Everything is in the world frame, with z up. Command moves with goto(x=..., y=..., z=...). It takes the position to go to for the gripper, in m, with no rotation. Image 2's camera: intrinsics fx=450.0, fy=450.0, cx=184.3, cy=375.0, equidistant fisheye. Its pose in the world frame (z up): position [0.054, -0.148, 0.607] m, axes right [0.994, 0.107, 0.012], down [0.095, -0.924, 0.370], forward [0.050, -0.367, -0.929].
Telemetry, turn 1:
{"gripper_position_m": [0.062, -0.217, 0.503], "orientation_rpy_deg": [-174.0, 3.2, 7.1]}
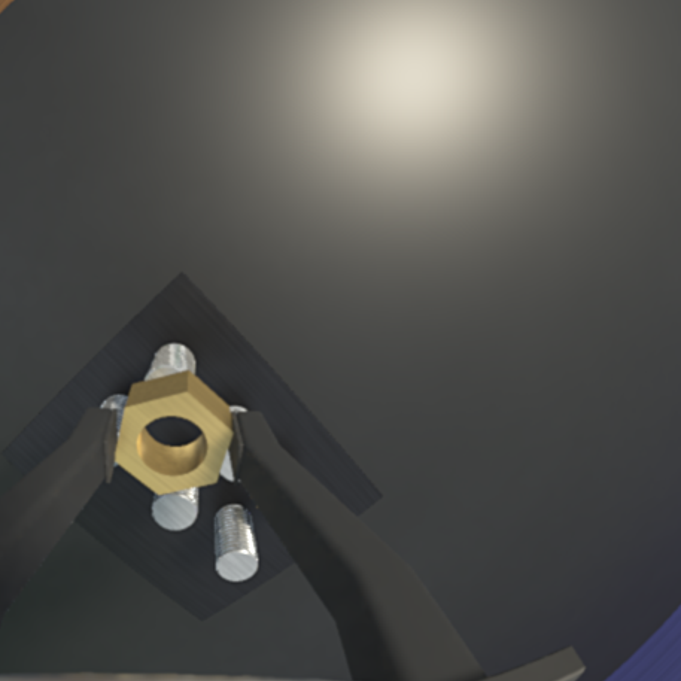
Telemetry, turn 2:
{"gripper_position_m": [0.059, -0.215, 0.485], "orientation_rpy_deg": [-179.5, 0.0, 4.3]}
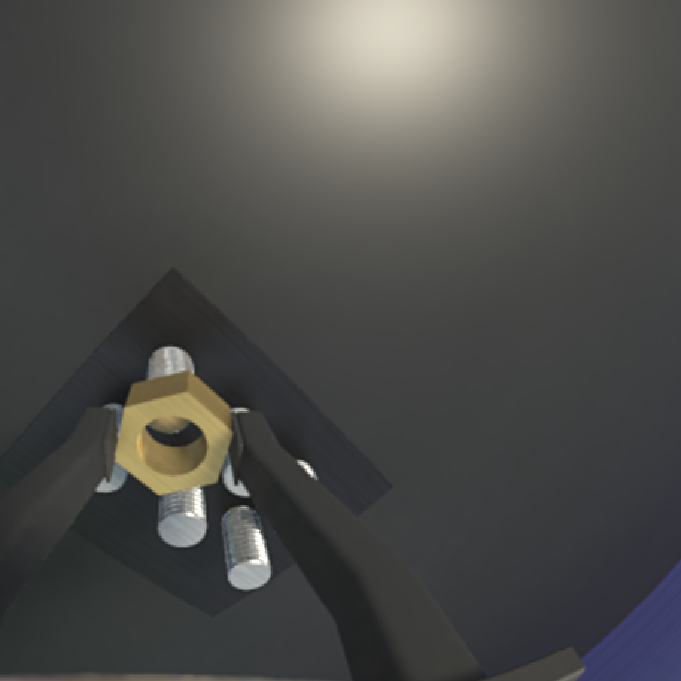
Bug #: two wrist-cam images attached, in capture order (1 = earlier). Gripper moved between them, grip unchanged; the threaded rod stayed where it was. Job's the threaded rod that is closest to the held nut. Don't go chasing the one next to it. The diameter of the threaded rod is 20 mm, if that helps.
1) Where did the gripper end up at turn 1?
[0.062, -0.217, 0.503]
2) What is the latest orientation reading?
[-179.5, 0.0, 4.3]
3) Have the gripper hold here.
goto(x=0.059, y=-0.215, z=0.485)
